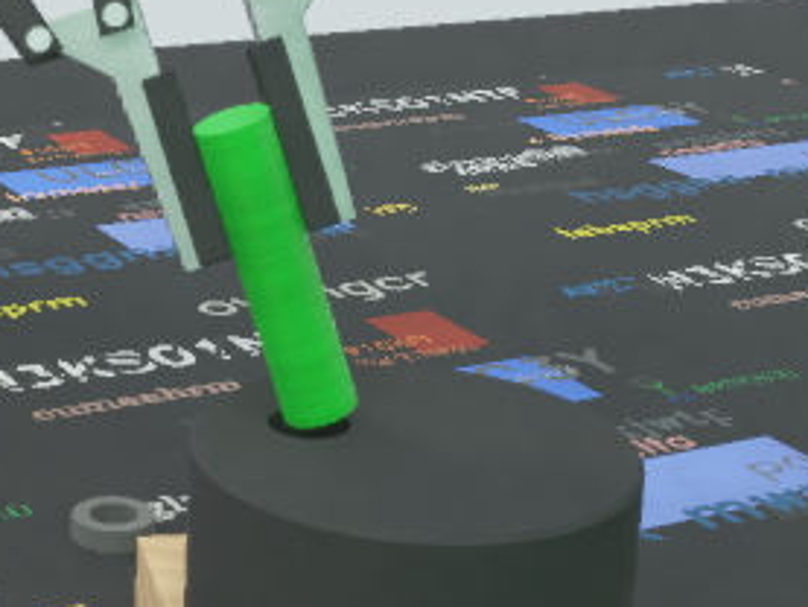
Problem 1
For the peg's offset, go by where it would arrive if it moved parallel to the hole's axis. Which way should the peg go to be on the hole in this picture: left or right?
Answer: left
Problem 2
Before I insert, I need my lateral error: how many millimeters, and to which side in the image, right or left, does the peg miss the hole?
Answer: 2.3 mm, right
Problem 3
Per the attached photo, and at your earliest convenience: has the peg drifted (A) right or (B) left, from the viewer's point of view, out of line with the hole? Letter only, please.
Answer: A
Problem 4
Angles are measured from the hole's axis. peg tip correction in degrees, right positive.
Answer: -18.3
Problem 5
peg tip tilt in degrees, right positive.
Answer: 18.3
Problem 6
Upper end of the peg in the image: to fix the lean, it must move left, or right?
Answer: right
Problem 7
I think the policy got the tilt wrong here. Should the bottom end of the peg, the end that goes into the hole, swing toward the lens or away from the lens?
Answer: toward
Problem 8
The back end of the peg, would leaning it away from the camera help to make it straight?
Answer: Yes
